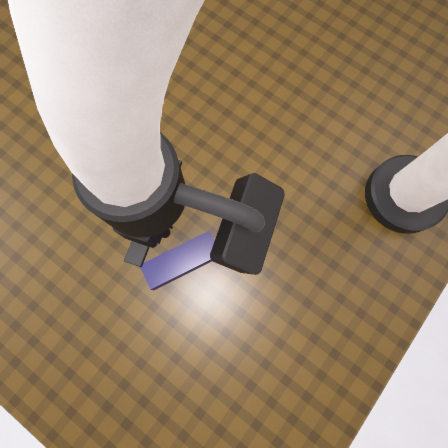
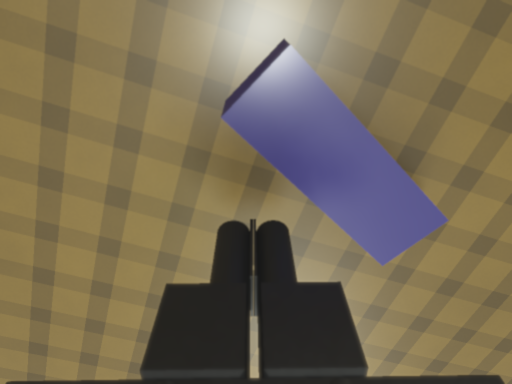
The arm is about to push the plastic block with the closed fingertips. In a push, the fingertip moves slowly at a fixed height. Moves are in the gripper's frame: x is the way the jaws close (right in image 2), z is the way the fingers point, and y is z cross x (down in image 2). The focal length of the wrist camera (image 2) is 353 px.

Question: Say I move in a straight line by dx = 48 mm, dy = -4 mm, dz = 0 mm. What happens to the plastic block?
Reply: It slides, and turns counterclockwise by about 25° (seen from above).

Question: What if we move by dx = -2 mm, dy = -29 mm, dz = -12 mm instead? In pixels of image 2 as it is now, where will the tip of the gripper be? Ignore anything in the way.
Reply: (246, 183)

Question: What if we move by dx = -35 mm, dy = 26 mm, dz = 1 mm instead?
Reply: (168, 288)

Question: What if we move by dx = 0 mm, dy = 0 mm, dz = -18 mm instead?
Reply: (253, 267)

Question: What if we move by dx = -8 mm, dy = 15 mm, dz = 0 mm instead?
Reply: (232, 267)
